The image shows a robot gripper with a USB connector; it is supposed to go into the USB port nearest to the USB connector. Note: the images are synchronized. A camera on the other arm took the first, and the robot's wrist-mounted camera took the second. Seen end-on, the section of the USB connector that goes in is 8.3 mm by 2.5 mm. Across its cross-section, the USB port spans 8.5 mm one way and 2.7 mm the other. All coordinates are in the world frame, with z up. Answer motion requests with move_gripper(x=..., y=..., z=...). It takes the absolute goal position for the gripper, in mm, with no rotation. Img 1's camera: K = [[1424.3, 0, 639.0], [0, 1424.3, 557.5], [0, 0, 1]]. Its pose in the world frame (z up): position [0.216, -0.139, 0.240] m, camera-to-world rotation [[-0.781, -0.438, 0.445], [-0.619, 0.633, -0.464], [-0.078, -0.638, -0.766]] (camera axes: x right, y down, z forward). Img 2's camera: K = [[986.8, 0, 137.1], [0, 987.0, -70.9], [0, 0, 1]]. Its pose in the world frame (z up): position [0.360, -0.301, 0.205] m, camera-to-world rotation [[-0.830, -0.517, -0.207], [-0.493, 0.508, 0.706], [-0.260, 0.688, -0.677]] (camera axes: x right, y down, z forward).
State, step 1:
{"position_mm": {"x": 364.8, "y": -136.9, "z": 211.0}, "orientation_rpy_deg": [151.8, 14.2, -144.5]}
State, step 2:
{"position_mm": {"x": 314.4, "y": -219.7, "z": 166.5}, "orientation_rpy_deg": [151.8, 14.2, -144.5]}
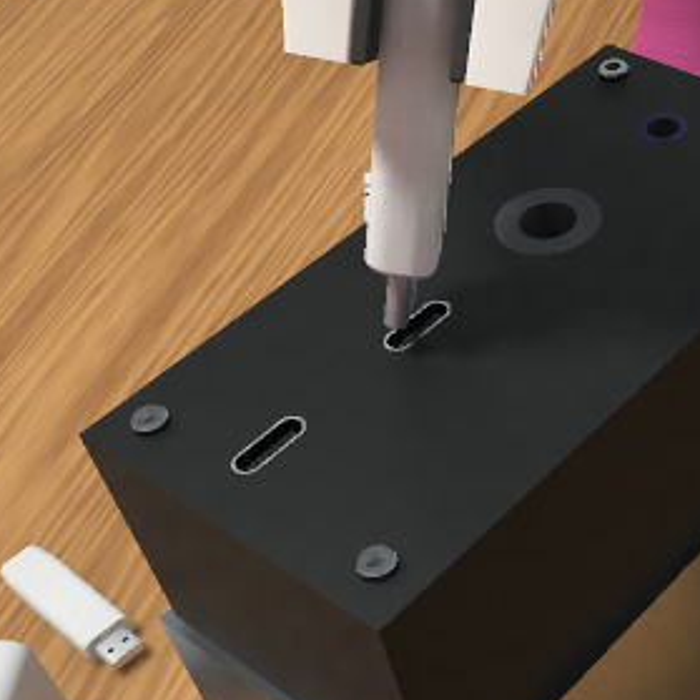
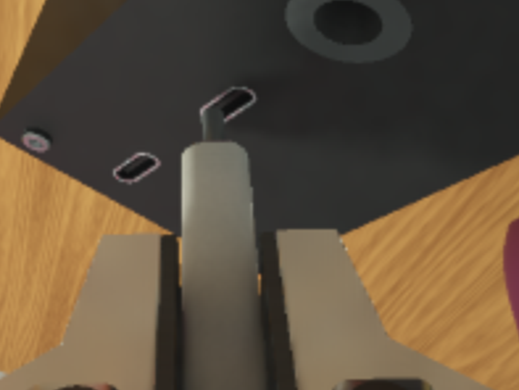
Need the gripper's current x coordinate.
314.4

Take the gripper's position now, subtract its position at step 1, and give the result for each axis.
{"x": -50.4, "y": -82.8, "z": -44.5}

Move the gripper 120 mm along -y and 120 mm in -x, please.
move_gripper(x=194.4, y=-339.7, z=166.5)

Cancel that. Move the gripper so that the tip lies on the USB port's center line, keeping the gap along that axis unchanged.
move_gripper(x=314.3, y=-221.5, z=166.5)
